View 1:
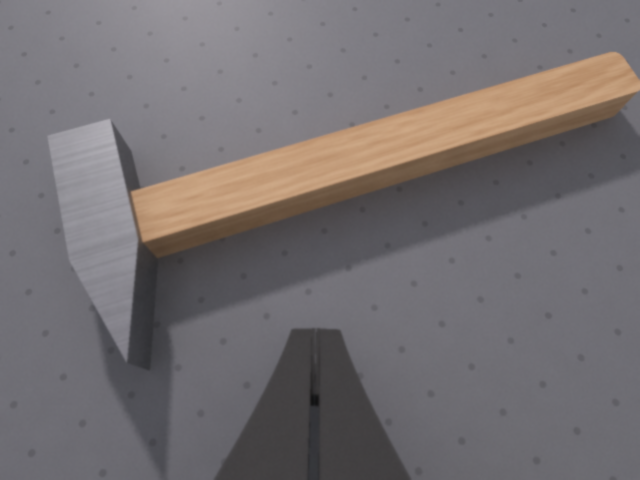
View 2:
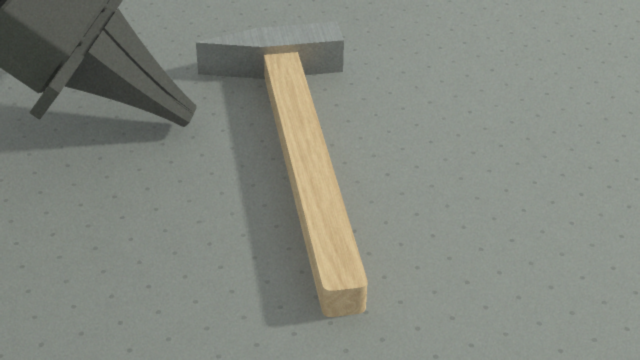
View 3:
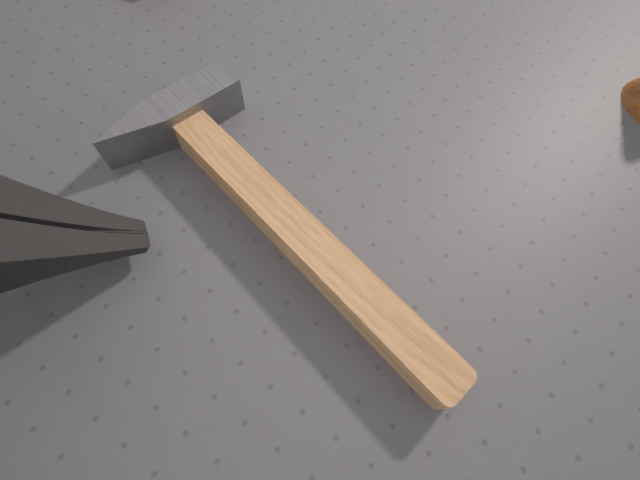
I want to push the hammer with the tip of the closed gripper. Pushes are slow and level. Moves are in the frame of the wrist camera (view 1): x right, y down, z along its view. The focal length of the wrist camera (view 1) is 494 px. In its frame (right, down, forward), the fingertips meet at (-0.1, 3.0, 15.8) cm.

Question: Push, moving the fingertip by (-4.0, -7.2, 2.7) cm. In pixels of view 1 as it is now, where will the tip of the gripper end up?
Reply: (208, 125)

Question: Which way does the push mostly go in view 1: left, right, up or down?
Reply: up

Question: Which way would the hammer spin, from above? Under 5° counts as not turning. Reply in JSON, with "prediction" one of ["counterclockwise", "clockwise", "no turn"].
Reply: {"prediction": "counterclockwise"}
